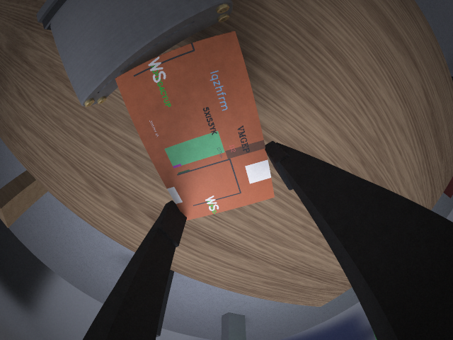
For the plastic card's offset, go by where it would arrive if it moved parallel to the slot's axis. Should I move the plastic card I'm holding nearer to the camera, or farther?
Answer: I should move it farther.

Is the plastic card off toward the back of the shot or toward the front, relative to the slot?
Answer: Toward the front

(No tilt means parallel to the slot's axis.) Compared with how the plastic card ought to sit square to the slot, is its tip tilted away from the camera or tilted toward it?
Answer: Toward it

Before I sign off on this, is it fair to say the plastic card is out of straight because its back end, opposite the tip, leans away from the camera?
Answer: Yes

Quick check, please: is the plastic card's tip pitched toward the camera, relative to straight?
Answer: Yes

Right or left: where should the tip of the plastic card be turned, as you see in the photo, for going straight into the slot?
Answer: left

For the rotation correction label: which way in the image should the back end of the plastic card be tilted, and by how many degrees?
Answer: Right, 9.2°

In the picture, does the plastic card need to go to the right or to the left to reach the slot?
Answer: It needs to go to the left.

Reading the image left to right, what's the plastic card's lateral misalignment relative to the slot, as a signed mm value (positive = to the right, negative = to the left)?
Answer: +12.2 mm
